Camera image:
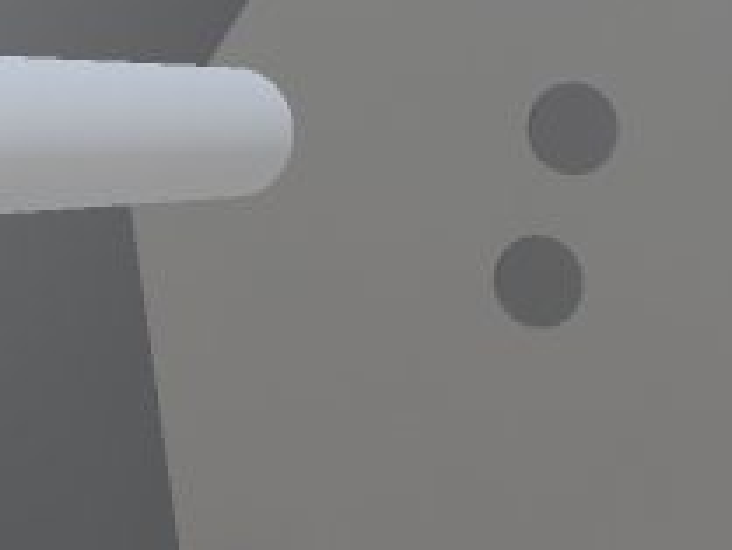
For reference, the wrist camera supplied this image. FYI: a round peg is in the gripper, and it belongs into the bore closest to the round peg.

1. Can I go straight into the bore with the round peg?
Yes. It's lined up and straight, so push it straight in.
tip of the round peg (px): [234, 132]
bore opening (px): [572, 128]
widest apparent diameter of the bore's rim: 94 px
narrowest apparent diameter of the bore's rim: 90 px
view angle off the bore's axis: 17°
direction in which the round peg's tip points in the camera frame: [0.45, 0.03, 0.89]
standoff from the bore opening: 82.5 mm
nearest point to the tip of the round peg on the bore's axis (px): [235, 130]
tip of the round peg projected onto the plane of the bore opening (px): [571, 129]
